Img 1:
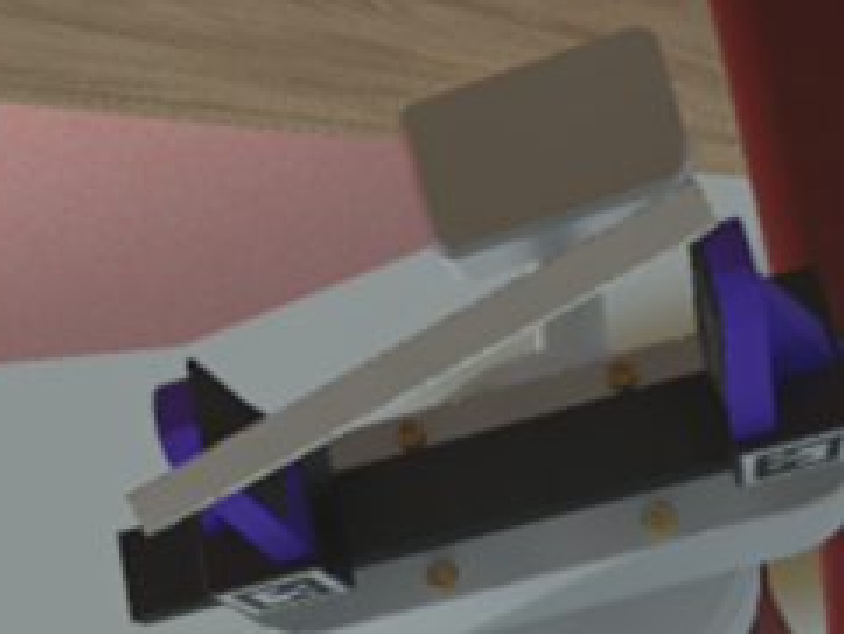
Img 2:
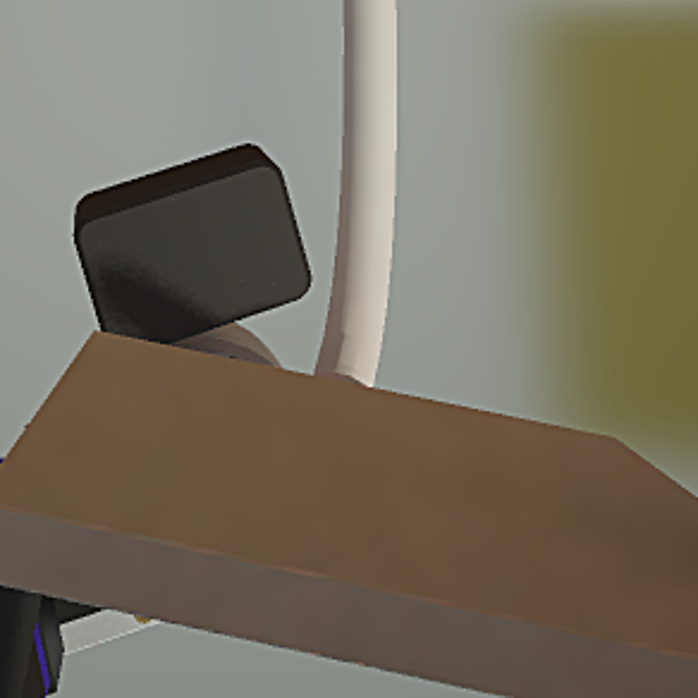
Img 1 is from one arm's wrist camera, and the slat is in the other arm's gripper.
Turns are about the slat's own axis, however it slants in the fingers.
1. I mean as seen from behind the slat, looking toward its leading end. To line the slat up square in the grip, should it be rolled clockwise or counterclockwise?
counterclockwise

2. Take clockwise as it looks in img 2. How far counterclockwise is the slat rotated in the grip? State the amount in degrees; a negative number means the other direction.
-12

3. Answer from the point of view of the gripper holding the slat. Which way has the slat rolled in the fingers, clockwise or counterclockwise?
clockwise

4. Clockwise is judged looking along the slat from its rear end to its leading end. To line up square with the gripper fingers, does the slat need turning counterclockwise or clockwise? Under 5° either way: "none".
counterclockwise
